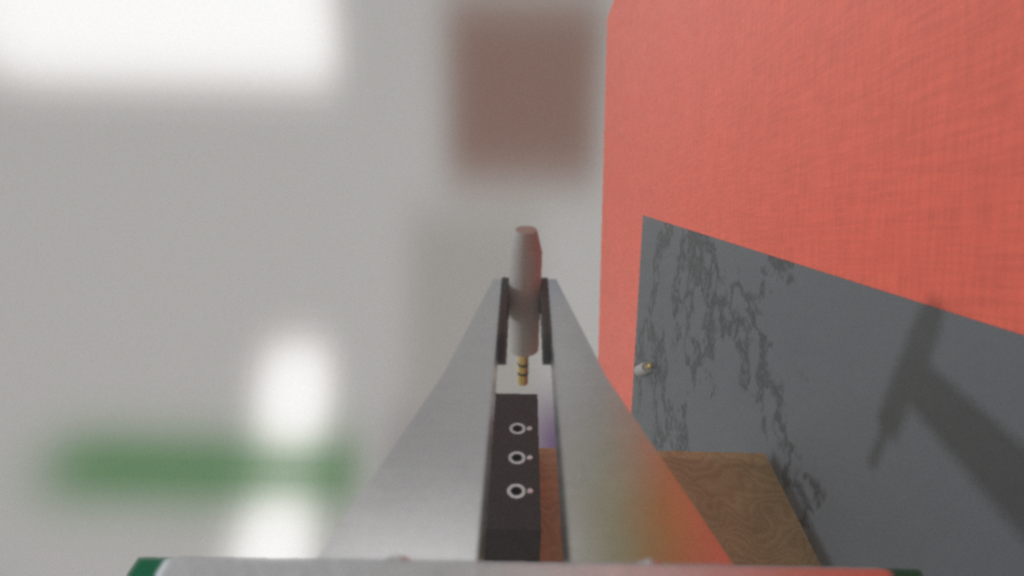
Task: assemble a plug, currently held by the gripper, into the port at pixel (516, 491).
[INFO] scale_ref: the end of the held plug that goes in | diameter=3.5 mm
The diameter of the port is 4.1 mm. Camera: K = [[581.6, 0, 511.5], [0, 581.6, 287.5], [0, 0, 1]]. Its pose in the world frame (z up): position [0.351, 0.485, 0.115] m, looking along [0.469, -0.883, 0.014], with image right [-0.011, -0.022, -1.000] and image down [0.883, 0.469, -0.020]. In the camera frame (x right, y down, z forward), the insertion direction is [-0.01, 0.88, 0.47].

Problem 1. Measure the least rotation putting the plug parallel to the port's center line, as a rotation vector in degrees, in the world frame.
[0, 0, 0]

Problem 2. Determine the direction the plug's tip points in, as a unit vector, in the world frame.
[1.00, 0.00, 0.00]

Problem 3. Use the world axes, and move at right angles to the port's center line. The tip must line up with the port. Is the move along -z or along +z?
+z

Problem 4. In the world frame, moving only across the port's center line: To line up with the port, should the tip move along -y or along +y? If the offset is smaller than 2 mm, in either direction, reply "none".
+y

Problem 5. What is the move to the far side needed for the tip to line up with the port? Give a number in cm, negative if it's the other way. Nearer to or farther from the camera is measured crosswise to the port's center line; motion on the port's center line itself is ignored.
-0.56

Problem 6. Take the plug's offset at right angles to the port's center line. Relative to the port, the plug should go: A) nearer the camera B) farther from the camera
A
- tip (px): (522, 383)
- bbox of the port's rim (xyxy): [510, 486, 522, 495]
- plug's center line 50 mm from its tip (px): (525, 244)
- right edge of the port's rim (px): (522, 491)
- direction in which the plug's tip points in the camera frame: [-0.01, 0.89, 0.46]
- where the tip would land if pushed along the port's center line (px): (520, 479)
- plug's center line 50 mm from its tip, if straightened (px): (525, 244)
